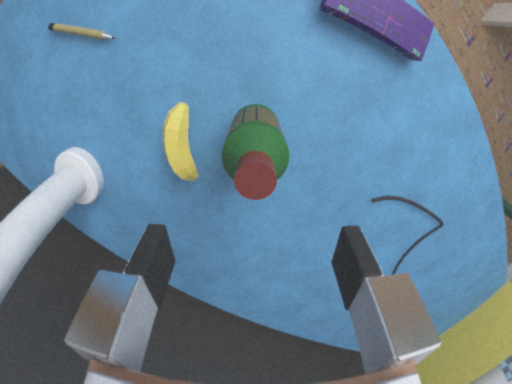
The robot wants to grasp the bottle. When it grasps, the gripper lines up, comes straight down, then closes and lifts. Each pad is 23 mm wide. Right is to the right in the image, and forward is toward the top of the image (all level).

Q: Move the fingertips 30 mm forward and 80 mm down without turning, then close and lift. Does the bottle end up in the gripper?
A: No.
